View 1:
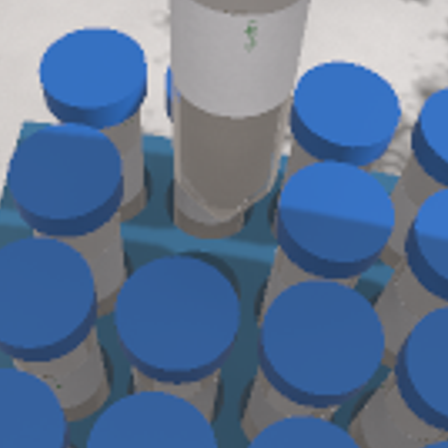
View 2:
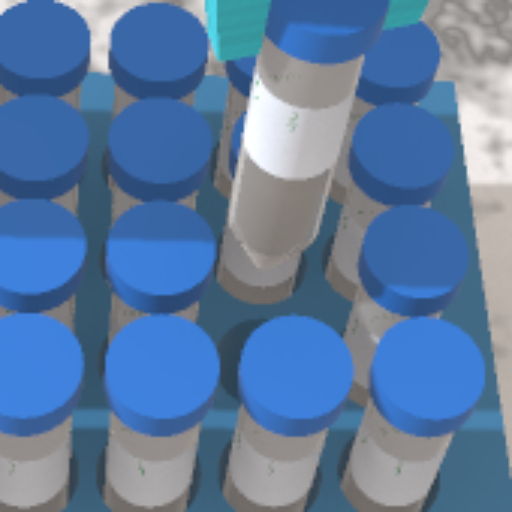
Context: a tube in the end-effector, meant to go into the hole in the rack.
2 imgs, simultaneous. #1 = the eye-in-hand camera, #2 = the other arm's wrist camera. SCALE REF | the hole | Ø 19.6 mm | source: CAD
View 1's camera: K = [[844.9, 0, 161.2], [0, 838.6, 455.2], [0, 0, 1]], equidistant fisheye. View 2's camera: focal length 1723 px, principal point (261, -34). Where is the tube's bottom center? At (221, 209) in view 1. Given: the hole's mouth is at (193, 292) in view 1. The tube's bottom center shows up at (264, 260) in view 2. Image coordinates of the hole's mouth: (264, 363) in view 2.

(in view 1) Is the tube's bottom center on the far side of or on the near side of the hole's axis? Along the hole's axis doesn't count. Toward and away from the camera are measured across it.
near side
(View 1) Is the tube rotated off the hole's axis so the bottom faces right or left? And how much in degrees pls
right, 1°
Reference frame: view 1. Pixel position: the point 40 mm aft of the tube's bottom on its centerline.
(234, 59)
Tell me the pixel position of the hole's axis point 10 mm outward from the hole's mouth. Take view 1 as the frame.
(195, 271)
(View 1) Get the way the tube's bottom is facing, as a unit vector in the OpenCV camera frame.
[0.02, 0.22, 0.98]
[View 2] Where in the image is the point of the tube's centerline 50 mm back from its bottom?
(301, 95)
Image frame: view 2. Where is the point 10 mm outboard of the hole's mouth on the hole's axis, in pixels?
(269, 338)
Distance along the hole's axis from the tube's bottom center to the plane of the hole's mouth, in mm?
38 mm
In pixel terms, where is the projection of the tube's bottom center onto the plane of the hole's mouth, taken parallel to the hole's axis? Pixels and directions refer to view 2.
(244, 359)
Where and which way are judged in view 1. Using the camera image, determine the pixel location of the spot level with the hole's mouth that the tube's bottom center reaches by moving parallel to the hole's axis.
(211, 297)
